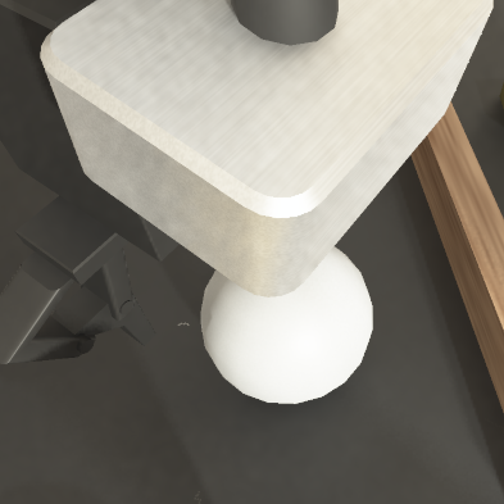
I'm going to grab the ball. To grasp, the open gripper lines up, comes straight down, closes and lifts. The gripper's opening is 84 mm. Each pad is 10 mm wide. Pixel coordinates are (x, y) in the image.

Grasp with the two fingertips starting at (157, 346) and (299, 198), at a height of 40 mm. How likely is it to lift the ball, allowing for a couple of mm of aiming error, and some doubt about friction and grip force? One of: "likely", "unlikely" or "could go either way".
unlikely
